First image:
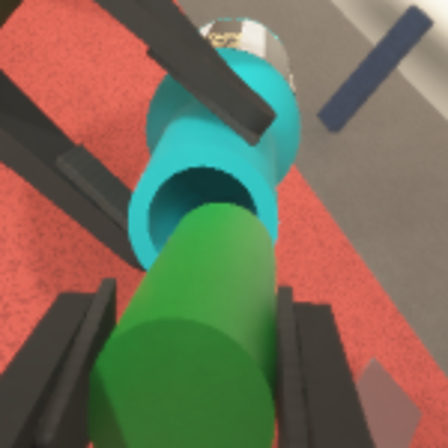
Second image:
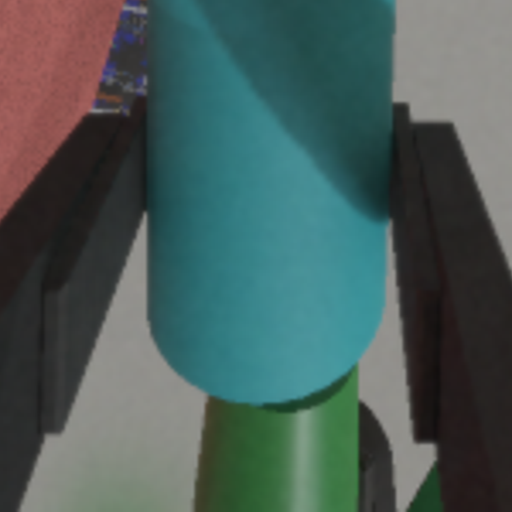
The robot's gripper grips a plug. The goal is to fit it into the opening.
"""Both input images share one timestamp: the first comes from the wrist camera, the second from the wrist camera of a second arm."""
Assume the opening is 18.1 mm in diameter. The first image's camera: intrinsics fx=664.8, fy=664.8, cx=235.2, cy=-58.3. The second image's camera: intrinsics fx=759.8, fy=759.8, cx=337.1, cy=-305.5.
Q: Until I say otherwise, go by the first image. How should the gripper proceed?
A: Tilt the plug's rear end 4 deg to the right, pivoting on its tip. Shift the plug 3.8 mm to the left. Then push it straight in.
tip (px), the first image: (222, 256)
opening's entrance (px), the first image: (202, 222)
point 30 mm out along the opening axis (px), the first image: (179, 332)
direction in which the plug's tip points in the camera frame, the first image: [0.11, 0.00, 0.99]
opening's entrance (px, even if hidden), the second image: (267, 282)
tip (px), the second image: (286, 341)
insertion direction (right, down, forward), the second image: [0.03, -0.99, -0.10]
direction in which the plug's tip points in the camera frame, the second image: [0.07, -1.00, -0.04]
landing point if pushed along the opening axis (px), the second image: (288, 256)
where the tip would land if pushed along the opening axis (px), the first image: (225, 226)
